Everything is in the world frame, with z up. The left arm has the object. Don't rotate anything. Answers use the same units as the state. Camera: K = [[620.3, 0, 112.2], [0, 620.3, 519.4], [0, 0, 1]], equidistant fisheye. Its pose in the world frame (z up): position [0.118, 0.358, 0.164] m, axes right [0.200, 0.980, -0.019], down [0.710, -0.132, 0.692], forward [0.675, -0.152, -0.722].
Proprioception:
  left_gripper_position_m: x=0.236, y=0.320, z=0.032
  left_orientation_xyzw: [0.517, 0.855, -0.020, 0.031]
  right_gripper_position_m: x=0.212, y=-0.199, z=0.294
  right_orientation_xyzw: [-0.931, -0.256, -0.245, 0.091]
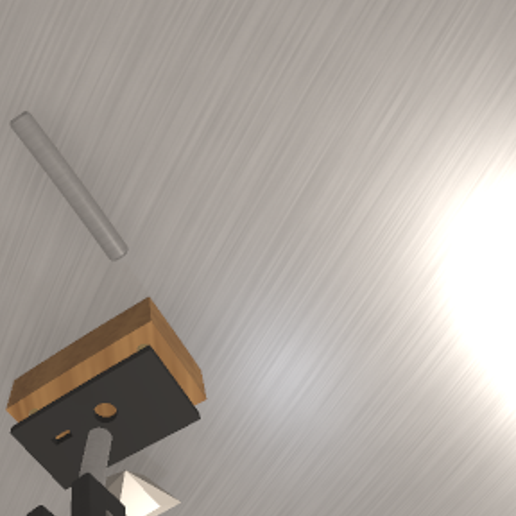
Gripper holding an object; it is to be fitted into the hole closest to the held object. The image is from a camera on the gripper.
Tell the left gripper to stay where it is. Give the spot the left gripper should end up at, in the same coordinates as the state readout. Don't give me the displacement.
x=0.236, y=0.320, z=0.032
